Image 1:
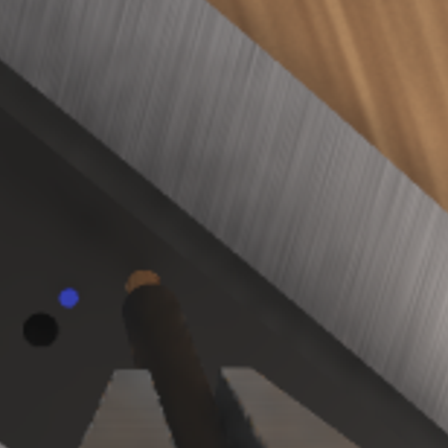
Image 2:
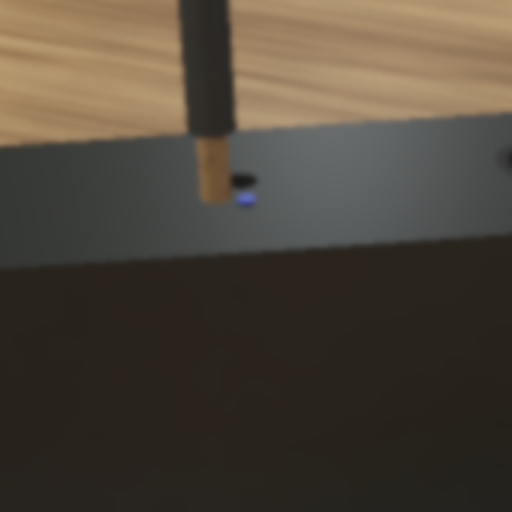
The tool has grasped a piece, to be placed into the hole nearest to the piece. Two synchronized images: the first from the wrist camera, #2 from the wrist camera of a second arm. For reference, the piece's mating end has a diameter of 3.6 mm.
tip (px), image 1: (143, 285)
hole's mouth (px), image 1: (40, 330)
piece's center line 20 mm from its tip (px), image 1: (161, 346)
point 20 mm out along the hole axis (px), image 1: (44, 383)
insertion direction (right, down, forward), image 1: [0.00, -0.24, 0.97]
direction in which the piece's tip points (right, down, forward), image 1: [0.00, -0.30, 0.95]
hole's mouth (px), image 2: (241, 180)
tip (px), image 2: (216, 197)
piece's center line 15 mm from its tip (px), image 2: (208, 80)
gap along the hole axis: 4.8 mm
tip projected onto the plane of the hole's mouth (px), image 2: (216, 232)
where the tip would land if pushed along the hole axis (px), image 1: (139, 275)

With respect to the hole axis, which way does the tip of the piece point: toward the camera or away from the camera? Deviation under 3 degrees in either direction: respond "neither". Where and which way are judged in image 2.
neither

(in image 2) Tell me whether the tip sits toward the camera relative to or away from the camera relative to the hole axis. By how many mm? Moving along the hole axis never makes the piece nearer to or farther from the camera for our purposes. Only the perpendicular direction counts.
12.3 mm toward

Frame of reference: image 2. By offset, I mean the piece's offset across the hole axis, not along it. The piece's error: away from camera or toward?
Toward the camera.

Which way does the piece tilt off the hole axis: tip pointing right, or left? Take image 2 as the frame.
right

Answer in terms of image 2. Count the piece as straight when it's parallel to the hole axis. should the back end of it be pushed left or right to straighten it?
right

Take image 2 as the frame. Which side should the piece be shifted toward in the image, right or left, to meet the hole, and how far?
Right, 3.0 mm

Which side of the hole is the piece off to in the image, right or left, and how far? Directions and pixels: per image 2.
Left, 3.0 mm

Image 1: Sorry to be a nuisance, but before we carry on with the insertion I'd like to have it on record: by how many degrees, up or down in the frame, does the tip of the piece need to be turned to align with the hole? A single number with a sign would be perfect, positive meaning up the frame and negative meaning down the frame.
-3°

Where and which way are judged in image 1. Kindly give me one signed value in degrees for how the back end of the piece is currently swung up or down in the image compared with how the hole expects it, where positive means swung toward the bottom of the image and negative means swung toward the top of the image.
+3°

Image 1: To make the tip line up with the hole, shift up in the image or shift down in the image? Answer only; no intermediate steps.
down

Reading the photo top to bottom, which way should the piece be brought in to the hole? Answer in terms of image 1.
Toward the bottom
